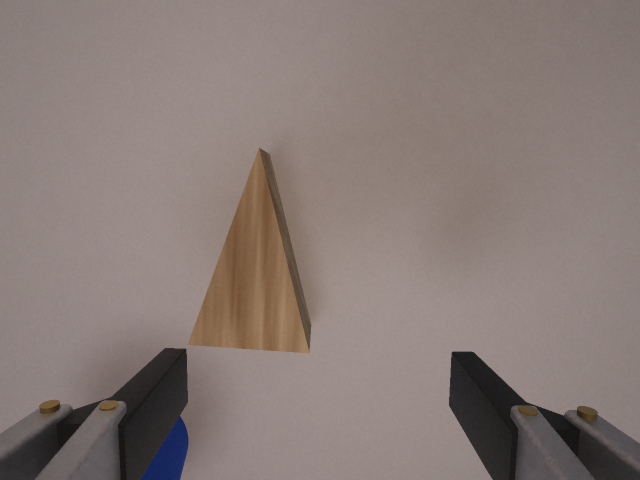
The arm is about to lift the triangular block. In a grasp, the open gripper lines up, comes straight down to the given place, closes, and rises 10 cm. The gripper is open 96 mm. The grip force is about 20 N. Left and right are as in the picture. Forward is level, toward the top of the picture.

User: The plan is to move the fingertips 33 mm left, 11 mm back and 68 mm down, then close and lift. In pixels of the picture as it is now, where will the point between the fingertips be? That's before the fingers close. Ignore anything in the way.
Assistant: [255, 340]

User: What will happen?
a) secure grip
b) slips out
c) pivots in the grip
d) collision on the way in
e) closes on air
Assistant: a

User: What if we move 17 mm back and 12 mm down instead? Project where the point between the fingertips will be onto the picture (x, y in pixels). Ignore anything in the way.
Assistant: [318, 405]

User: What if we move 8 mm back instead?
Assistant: [317, 398]

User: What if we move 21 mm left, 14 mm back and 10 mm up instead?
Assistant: [257, 429]

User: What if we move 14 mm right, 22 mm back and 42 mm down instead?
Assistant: [348, 383]
